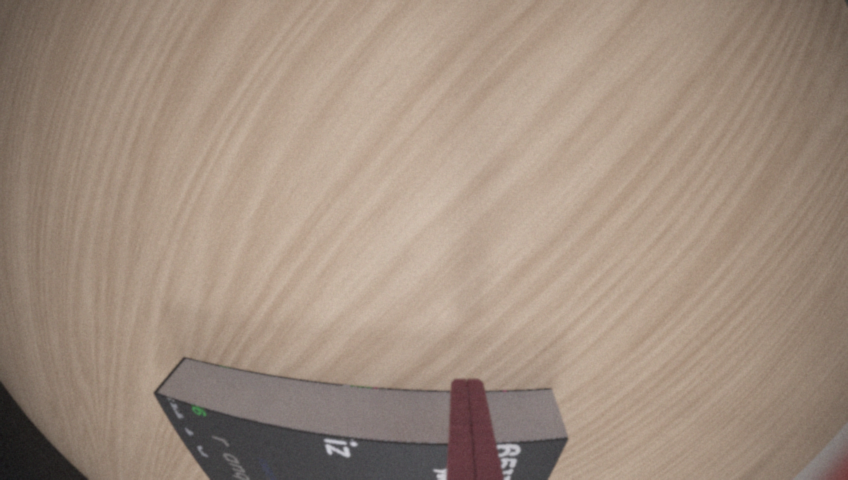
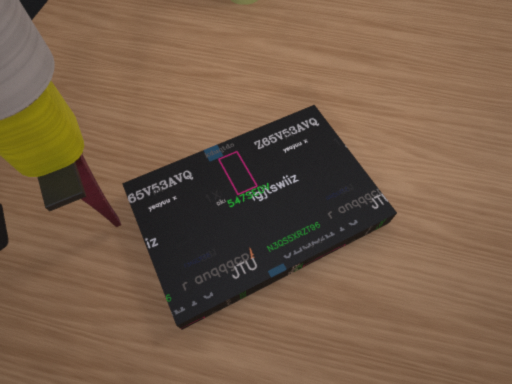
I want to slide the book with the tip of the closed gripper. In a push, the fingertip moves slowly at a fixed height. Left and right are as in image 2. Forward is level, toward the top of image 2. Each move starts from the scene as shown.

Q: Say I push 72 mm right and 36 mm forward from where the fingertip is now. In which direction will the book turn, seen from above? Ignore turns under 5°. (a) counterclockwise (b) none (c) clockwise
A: c

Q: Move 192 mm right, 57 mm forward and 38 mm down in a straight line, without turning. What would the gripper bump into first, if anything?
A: The book

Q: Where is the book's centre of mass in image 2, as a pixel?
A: [256, 203]

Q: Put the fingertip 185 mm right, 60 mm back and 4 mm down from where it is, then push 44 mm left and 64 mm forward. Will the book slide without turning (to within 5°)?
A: Yes

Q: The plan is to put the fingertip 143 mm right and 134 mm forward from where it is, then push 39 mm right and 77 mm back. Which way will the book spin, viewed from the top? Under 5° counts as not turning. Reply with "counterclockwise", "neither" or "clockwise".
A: clockwise

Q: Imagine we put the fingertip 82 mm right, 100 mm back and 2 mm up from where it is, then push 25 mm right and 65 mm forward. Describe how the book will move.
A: It slides, and turns clockwise by about 10° (seen from above).

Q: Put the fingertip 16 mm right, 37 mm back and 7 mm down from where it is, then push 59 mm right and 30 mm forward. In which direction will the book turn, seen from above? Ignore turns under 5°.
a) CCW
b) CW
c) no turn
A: c

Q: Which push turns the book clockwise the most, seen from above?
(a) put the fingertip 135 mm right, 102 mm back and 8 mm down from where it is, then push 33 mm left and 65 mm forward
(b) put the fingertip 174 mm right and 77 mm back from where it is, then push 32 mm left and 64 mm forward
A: (a)

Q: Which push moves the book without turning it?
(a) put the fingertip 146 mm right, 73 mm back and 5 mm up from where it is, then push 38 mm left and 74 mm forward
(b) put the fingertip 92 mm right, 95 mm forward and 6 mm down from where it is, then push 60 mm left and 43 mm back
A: (b)

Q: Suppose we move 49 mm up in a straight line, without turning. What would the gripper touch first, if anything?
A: Nothing
